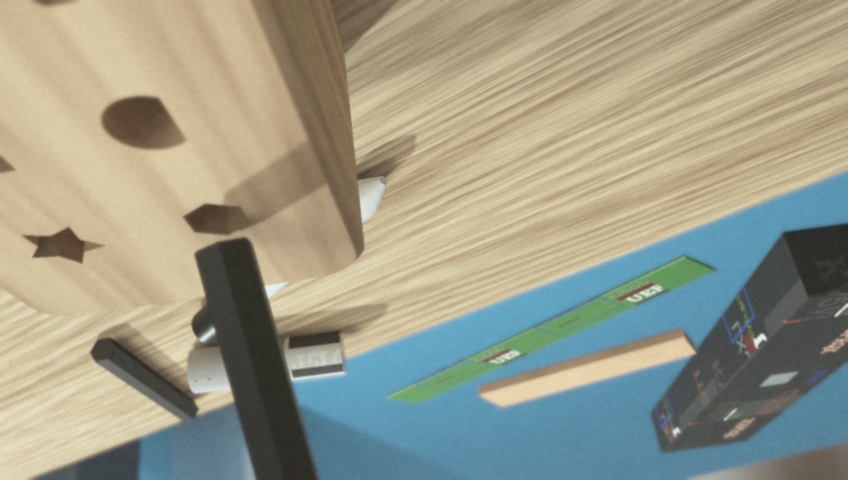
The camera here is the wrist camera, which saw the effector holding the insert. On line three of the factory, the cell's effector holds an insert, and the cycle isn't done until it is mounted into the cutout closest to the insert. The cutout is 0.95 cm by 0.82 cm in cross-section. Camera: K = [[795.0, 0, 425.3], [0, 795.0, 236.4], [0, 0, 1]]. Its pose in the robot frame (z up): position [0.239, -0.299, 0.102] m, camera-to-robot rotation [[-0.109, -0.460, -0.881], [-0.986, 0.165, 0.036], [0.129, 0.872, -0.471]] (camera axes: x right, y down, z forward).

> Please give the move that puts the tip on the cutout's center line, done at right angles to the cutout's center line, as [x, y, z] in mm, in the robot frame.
[2.4, 0.0, 0.0]
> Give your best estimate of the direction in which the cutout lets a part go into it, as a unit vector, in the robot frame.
[0.00, 0.00, -1.00]
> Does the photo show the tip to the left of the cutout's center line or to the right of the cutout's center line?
Right
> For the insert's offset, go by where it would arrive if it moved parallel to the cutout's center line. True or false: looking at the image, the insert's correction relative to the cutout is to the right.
False
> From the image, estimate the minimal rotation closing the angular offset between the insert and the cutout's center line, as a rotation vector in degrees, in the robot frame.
[-9, 20, 0]
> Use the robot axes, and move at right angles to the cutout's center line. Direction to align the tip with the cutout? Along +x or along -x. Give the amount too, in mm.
+x, 2 mm
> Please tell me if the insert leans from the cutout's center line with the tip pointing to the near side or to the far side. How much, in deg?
Near side, 16 degrees
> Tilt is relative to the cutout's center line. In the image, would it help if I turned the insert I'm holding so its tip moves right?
Yes
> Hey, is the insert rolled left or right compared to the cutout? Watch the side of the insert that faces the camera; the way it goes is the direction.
Right
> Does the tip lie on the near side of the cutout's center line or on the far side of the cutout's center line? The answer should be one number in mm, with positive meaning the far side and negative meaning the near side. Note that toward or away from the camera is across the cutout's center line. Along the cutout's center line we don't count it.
2
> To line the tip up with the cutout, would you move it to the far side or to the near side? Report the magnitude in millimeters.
Near side, 2 mm
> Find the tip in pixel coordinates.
[223, 246]
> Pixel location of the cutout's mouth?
[217, 219]
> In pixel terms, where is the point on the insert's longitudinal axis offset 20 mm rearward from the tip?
[261, 384]
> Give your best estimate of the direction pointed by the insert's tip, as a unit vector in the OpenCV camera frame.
[-0.30, -0.94, 0.15]
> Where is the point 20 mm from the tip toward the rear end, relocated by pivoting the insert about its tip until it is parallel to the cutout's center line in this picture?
[224, 382]
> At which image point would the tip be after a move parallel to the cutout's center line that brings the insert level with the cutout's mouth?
[223, 227]
